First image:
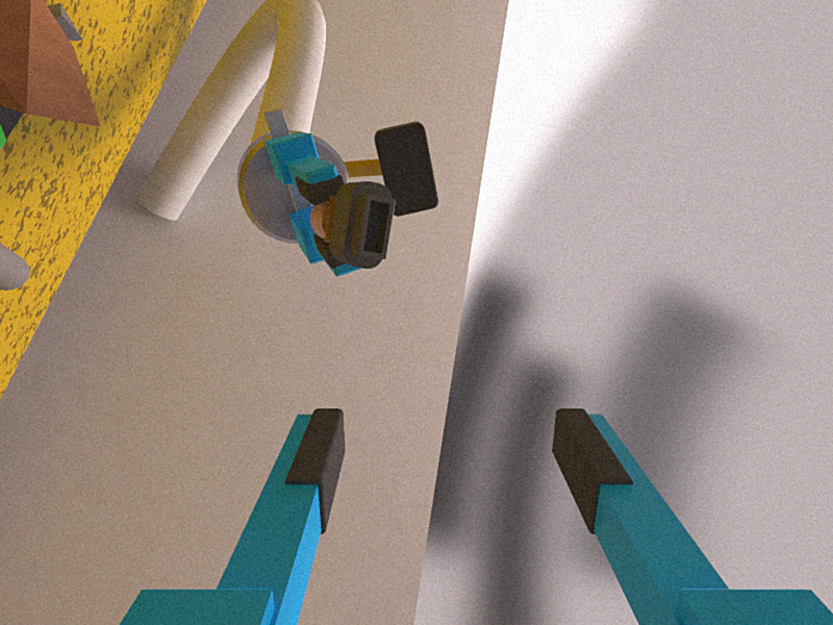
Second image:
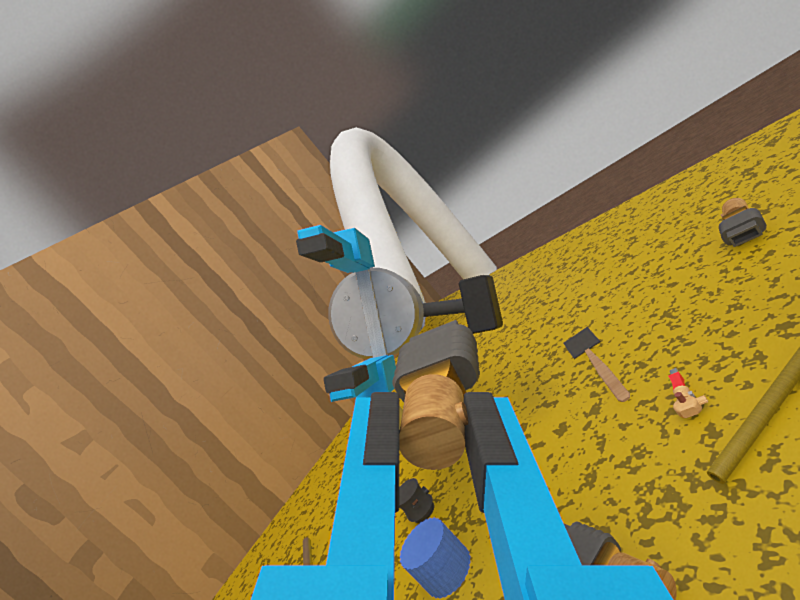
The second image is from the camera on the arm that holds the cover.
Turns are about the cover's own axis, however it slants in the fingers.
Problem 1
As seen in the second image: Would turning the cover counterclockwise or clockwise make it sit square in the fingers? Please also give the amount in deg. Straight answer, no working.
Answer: 27° clockwise
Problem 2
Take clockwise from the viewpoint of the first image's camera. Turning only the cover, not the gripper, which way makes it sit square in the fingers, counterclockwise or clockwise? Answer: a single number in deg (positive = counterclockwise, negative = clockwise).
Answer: 27
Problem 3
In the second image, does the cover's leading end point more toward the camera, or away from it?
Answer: away
